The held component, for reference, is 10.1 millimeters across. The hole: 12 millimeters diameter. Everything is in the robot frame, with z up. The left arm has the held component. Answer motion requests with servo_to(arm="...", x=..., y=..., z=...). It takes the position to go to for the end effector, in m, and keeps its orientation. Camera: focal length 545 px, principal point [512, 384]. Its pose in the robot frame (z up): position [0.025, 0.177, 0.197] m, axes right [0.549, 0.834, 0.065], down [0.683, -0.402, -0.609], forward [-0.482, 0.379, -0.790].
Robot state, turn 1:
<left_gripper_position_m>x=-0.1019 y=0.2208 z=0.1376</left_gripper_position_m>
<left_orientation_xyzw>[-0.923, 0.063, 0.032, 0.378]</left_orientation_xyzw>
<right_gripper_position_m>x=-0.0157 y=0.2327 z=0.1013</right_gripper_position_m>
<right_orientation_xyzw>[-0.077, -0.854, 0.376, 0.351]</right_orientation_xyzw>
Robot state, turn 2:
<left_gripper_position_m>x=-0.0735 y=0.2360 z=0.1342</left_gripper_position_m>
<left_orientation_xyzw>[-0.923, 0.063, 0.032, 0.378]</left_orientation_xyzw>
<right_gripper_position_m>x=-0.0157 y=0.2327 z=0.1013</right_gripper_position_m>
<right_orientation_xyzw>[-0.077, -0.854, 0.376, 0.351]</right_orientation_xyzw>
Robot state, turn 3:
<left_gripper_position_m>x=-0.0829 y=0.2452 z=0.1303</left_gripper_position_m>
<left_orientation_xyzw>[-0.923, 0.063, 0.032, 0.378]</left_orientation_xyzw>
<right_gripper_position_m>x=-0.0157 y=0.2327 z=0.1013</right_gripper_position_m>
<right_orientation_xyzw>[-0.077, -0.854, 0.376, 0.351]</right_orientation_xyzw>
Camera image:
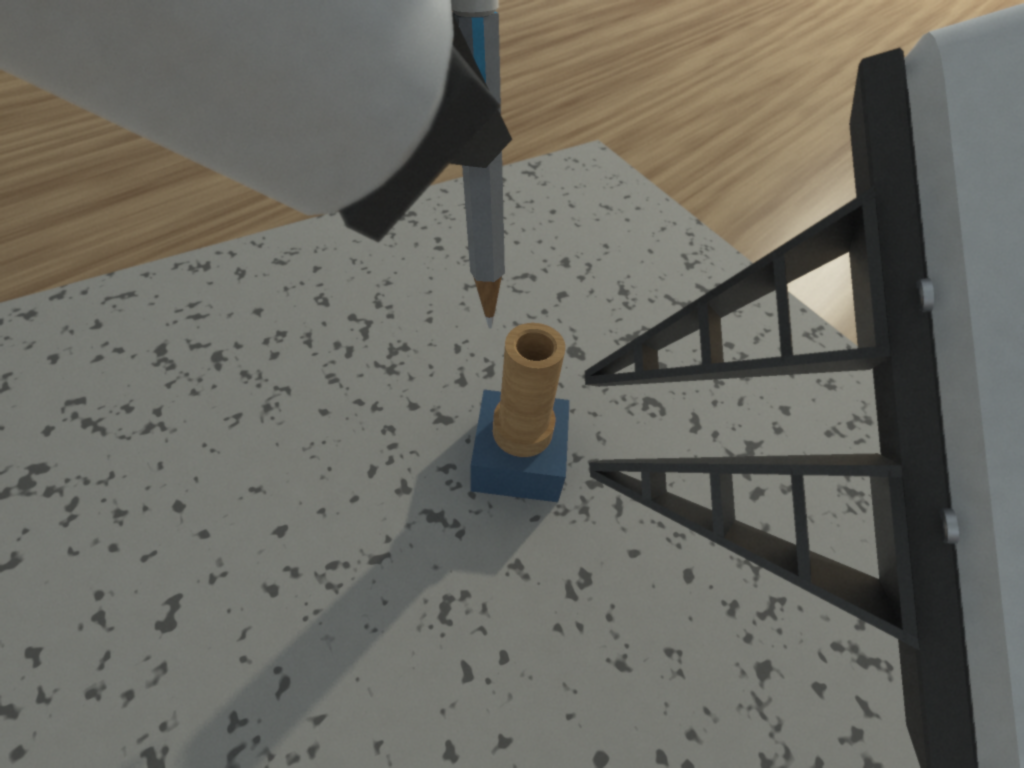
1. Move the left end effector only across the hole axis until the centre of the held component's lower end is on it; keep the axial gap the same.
servo_to(arm="left", x=-0.0710, y=0.2545, z=0.1303)
